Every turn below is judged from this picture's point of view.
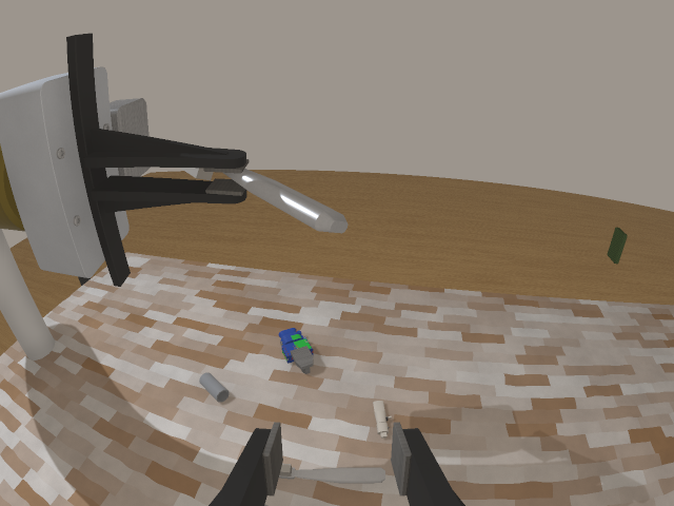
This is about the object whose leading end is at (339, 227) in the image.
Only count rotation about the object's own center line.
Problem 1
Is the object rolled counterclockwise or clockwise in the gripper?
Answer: clockwise
